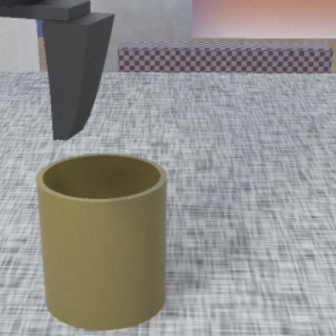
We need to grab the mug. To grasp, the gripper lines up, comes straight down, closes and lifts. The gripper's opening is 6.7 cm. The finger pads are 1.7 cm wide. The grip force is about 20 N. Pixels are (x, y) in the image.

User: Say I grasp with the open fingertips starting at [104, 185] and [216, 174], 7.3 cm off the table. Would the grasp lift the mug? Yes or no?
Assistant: Yes
